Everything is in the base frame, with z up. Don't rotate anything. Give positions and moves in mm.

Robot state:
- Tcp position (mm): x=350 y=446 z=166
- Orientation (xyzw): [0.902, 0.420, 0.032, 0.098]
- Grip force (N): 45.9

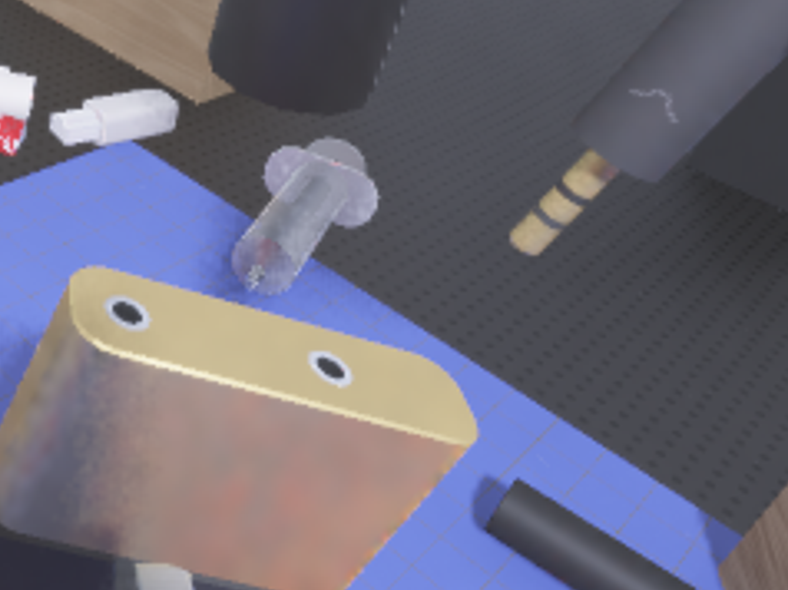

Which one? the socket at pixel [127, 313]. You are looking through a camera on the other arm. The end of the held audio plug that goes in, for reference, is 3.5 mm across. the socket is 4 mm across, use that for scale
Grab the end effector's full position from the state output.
x=350 y=446 z=166
